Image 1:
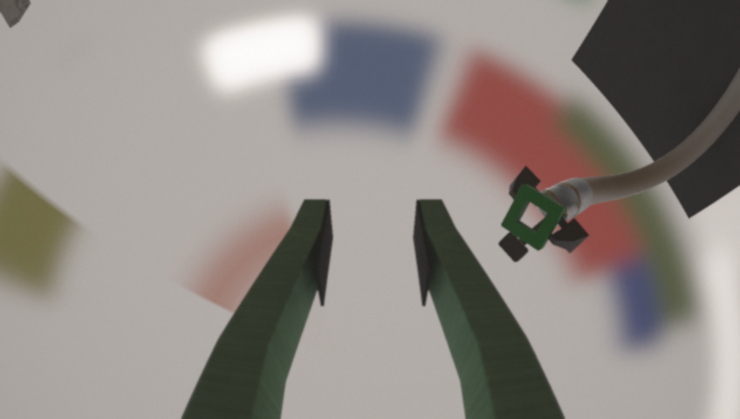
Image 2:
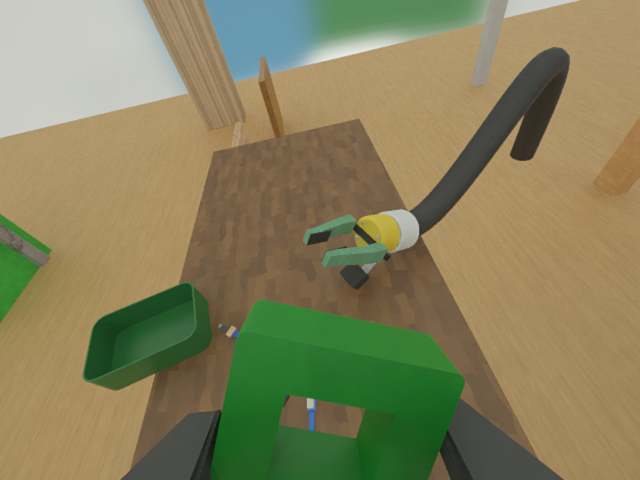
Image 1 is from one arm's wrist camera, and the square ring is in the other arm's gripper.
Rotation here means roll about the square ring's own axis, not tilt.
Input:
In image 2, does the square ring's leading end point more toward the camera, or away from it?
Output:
Away
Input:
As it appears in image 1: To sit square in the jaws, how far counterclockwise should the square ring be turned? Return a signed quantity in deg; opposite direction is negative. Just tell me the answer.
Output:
-16
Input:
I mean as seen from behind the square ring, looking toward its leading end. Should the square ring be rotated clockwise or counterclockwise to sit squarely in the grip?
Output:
Counterclockwise
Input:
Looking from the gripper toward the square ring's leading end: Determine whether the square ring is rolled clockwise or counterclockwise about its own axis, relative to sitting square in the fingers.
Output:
Clockwise
